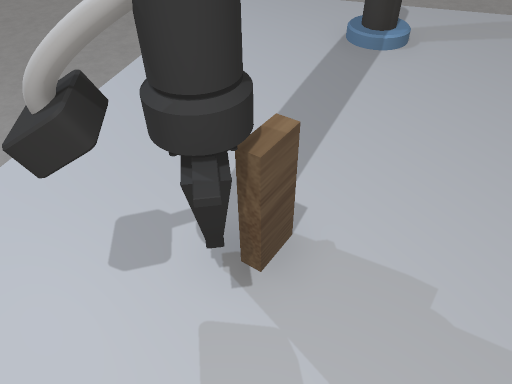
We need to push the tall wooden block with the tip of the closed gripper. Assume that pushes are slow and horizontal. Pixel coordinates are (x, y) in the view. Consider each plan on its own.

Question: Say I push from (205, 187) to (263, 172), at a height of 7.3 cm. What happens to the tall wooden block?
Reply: It starts to tip over.

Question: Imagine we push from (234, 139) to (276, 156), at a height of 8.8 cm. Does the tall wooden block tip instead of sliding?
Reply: Yes
